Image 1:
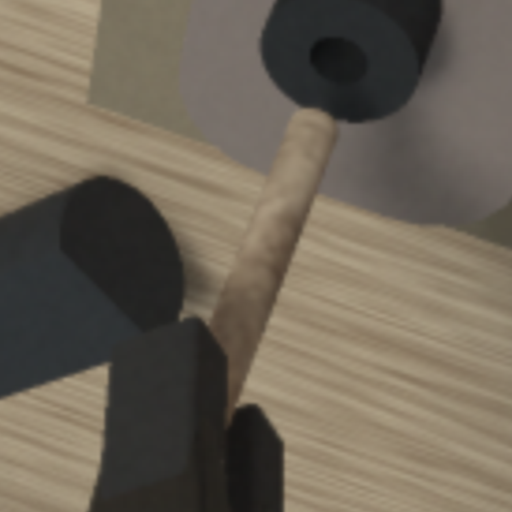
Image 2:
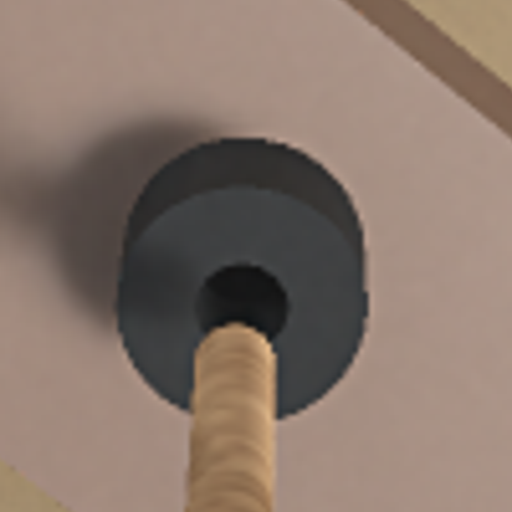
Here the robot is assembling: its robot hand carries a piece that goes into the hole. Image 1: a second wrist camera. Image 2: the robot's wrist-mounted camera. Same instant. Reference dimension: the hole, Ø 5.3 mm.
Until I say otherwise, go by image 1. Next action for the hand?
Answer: It's lined up and straight, so slide it straight in.
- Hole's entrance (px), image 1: [338, 60]
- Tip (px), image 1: [315, 126]
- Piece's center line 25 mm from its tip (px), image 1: [230, 344]
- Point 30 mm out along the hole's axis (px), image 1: [239, 313]
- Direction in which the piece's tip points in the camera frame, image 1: [0.31, -0.79, 0.54]
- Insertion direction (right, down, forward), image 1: [0.31, -0.79, 0.53]
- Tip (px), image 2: [234, 361]
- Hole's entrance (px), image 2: [241, 308]
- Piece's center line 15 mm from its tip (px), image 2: [230, 474]
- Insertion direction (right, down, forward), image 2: [0.03, -0.49, 0.87]
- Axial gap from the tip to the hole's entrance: 8.1 mm
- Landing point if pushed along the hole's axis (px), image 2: [237, 308]
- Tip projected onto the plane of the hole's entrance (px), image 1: [340, 63]
